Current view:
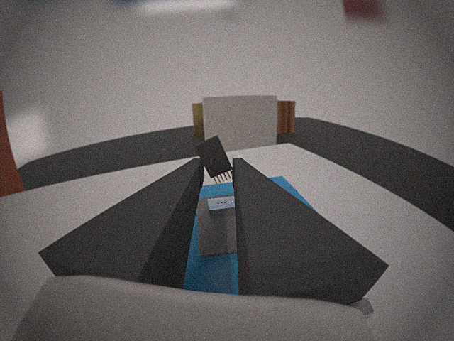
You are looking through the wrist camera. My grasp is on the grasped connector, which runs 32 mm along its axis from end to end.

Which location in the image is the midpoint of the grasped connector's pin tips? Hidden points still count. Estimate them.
(225,180)
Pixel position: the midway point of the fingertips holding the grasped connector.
(218,167)
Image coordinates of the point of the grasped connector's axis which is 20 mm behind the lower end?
(213,156)
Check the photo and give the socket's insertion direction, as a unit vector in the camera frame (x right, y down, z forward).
[0.04, 0.91, 0.40]
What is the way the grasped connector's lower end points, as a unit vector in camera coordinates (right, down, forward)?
[0.39, 0.82, 0.43]
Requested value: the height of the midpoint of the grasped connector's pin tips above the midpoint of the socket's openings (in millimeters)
16.9
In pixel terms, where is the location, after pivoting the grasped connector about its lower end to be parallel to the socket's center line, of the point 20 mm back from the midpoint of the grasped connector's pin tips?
(223,153)
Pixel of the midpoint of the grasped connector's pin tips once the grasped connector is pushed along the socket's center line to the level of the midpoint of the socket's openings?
(226,200)
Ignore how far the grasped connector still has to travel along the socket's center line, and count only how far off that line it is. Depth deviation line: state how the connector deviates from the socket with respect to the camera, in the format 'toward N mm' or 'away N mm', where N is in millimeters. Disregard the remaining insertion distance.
away 2.3 mm
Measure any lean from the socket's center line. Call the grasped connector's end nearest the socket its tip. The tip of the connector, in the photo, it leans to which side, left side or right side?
right
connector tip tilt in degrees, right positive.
20
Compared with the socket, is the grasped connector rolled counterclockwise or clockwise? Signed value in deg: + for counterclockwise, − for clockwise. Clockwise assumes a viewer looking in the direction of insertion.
-4
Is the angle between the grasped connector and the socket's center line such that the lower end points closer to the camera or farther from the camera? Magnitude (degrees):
3° farther
